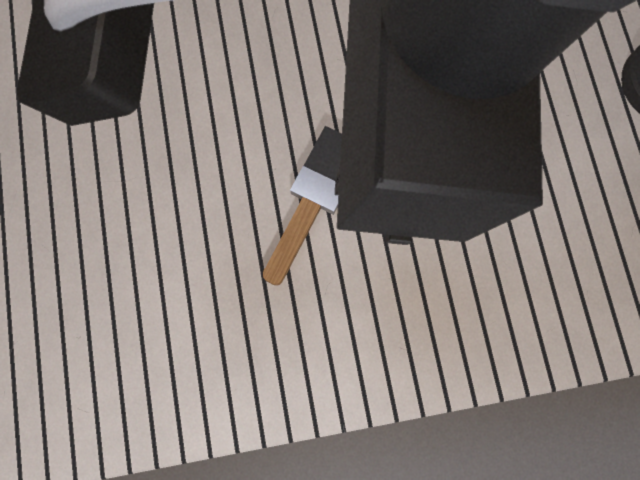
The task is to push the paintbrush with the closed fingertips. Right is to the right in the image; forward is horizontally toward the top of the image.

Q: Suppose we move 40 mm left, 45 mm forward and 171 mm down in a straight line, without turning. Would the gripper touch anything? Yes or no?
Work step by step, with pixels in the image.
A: Path of the gripper's tip: [344, 188] to [295, 197]
Height above the table: 178 mm to 7 mm
After 175 mm, a finger hits the paintbrush at [303, 196].
Answer: Yes
